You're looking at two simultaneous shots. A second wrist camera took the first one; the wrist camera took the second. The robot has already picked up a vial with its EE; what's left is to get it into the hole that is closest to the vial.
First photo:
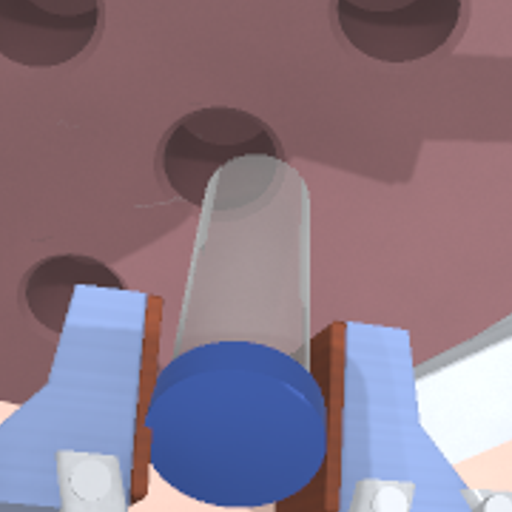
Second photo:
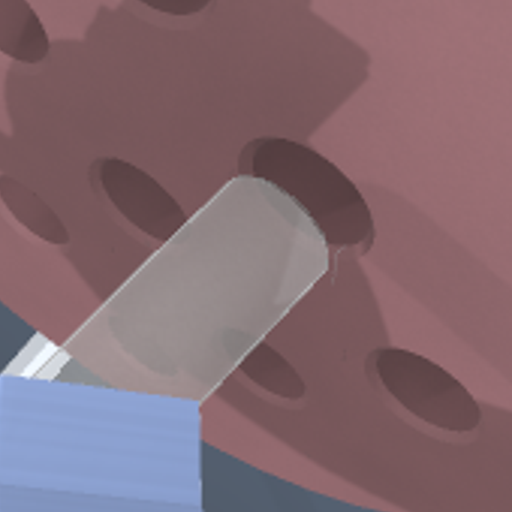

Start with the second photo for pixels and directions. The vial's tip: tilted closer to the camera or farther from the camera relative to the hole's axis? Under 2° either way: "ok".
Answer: closer
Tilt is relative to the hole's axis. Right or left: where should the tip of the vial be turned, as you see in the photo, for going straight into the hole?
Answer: left
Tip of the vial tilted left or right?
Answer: Right
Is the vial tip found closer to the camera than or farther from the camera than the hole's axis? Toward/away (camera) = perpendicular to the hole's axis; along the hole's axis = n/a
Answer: closer
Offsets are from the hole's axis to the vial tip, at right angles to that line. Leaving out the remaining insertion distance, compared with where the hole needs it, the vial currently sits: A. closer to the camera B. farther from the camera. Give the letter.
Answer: A
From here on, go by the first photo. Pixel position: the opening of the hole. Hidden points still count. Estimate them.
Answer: (219, 166)
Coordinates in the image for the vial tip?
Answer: (257, 199)
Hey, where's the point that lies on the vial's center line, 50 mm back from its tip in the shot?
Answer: (239, 378)
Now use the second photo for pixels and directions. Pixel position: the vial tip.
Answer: (280, 223)
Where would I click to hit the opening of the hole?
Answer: (304, 200)
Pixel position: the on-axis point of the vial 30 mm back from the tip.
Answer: (130, 376)
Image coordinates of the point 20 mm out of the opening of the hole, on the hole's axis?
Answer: (224, 294)
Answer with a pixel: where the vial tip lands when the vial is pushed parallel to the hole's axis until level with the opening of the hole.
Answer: (319, 178)
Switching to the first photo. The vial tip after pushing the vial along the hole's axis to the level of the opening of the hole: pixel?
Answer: (257, 171)
